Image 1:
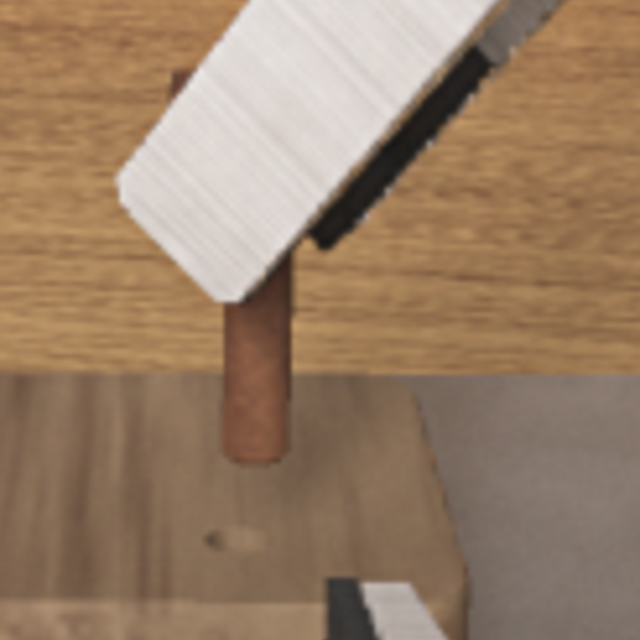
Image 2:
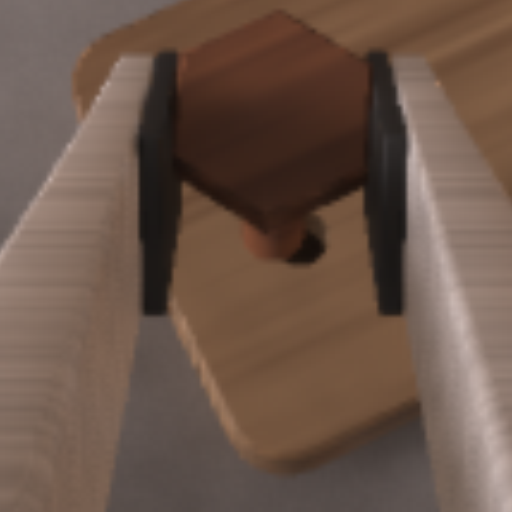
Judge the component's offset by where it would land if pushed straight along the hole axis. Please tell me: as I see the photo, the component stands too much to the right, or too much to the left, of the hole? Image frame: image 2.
Too much to the left

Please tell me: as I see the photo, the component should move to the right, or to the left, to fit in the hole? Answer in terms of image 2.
To the right

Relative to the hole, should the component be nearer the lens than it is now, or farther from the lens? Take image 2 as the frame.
Farther

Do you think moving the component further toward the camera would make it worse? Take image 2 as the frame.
Yes

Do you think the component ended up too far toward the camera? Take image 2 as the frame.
Yes
